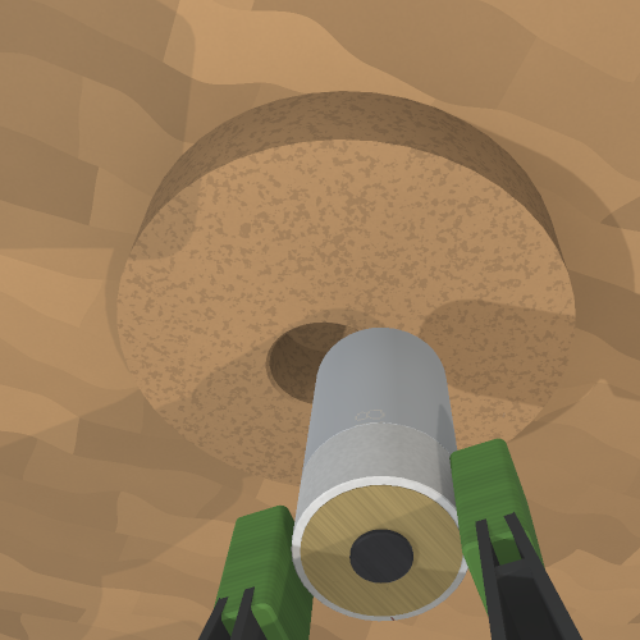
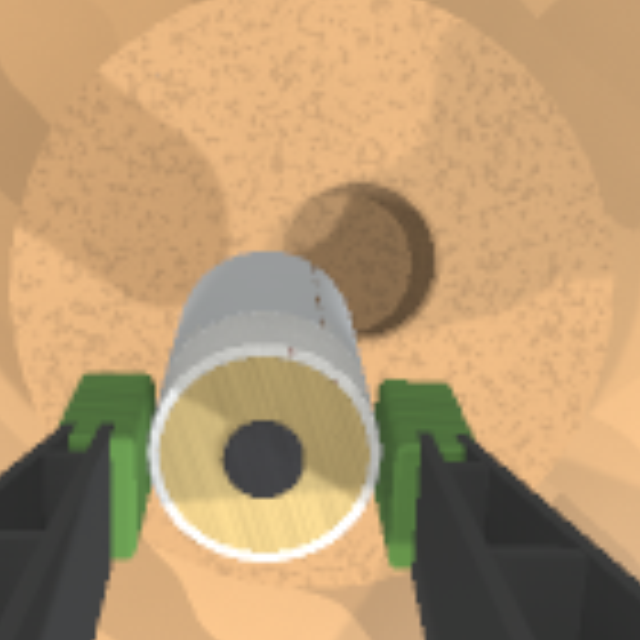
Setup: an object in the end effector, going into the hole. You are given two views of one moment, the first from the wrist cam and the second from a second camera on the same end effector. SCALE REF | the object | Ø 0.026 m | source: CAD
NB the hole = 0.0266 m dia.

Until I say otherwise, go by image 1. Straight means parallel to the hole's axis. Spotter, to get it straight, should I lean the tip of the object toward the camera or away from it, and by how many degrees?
Toward the camera, 15°

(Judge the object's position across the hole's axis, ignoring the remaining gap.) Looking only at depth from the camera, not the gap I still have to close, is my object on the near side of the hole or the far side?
It's on the near side.

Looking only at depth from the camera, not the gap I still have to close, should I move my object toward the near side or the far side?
Toward the far side.

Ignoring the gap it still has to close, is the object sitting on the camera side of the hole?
Yes

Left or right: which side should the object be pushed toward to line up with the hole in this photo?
left

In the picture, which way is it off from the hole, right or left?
right
